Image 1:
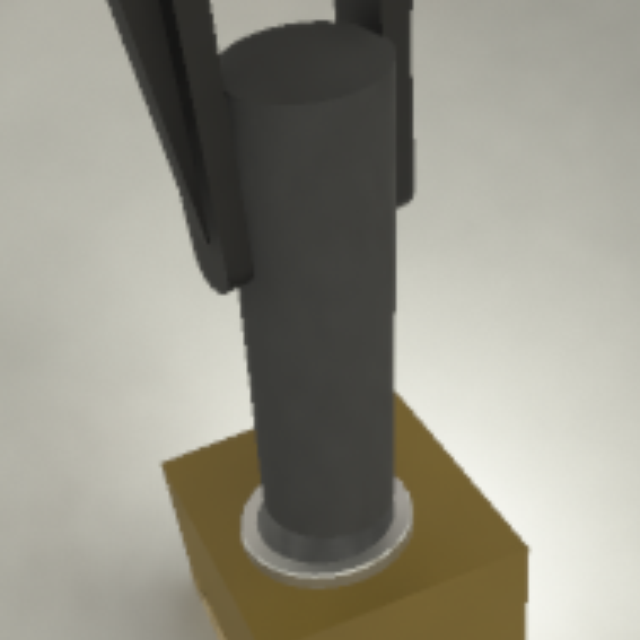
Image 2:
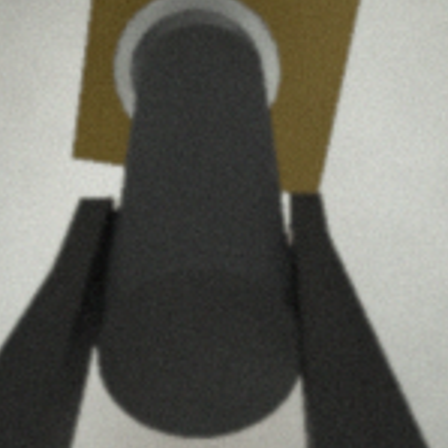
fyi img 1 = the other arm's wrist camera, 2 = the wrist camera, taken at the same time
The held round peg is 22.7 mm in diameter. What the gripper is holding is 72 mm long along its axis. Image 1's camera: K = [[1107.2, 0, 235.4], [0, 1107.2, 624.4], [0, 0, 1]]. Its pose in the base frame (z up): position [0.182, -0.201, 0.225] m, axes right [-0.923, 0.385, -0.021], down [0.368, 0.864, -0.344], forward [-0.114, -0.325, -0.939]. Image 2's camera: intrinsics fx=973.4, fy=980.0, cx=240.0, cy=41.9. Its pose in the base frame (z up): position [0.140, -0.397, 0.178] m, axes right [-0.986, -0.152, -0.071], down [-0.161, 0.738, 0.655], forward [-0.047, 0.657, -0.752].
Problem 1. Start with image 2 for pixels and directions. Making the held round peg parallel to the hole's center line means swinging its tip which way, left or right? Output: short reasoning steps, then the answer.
Tip at x=201, y=84
50 mm back along its center line: x=201, y=242
If it were straight, that would be at x=185, y=221
The difference has a component of 18.6 px right
At about 7.71 px/mm, that's 18.6 / 7.71 = 2.4 mm
Its tail end leans asin(2.4 / 50) = 3° that way, so its tip points left
Answer: Right

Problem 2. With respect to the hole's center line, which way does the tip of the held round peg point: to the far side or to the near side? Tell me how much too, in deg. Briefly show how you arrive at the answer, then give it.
If it were straight, the held round peg would be seen about 21° from end-on
It's seen about 24° from end-on
Its tail end leans 24 - 21 = 3° to the far side, so its tip points to the near side
Answer: 3 degrees to the near side
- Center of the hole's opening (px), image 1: x=325, y=513
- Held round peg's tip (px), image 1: x=328, y=490
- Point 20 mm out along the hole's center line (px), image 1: x=311, y=423
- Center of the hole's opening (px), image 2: x=196, y=73
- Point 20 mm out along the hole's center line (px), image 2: x=190, y=116
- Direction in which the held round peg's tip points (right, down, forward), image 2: [-0.03, -0.37, 0.93]
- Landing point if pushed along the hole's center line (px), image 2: x=203, y=74
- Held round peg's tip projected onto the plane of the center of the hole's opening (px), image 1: x=331, y=511

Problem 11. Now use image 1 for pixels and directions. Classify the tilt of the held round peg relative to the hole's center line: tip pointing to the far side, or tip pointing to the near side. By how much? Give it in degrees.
2 degrees to the far side

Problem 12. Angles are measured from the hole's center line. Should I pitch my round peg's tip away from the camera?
No.
